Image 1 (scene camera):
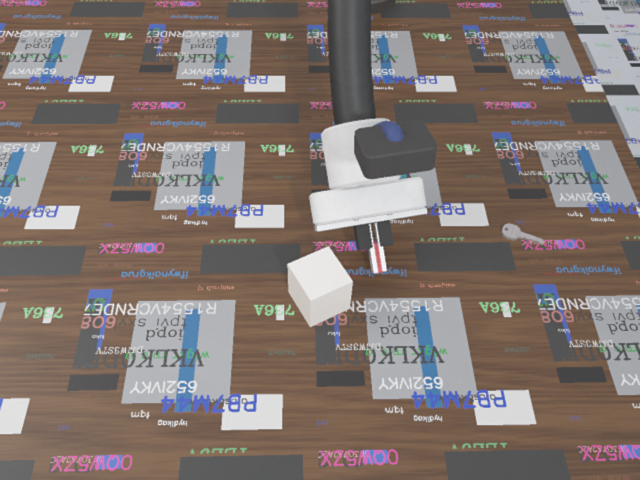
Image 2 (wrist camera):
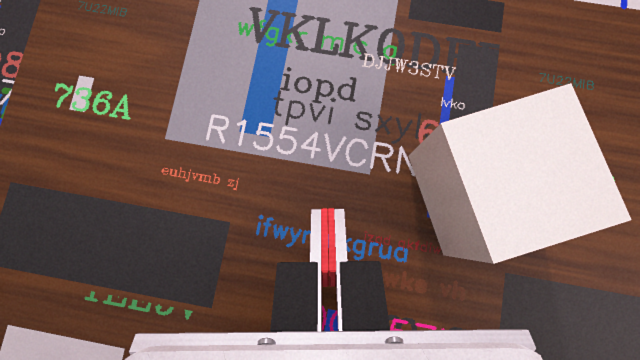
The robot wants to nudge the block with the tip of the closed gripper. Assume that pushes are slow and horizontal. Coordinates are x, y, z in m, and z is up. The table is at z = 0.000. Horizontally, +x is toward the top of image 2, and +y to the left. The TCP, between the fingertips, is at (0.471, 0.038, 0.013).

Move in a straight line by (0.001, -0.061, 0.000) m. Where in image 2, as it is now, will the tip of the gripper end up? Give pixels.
(481, 213)

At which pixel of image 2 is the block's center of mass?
(498, 181)

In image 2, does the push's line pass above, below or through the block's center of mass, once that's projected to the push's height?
Below it

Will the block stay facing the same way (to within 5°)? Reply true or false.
false

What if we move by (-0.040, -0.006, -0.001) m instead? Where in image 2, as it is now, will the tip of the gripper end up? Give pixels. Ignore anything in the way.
(344, 321)

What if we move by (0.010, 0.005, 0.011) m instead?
(315, 189)

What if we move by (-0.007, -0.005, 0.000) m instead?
(340, 234)

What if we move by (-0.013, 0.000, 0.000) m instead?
(327, 248)

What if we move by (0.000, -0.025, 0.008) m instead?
(395, 215)
